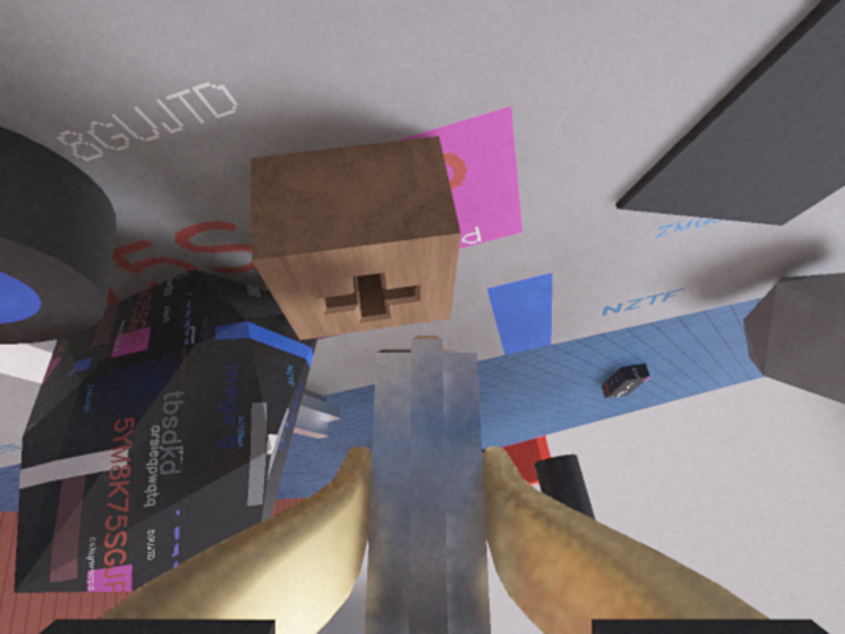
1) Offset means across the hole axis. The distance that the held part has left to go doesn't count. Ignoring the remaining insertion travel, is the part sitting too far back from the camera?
No.

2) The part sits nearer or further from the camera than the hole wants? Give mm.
Nearer, 2.3 mm.

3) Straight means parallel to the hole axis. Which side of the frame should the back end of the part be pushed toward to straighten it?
Right

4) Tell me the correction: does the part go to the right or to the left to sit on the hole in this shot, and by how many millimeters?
To the left, 10.5 millimeters

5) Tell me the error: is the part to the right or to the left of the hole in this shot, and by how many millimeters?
To the right, 10.5 millimeters

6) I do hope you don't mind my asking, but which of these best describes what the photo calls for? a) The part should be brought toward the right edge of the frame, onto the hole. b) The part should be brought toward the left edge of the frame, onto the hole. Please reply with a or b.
b
